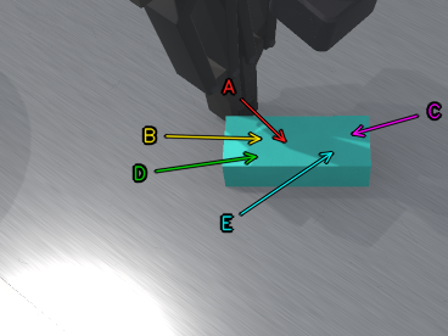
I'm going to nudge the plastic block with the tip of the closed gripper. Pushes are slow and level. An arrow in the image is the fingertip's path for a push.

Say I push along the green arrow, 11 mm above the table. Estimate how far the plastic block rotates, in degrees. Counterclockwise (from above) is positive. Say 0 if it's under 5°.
0
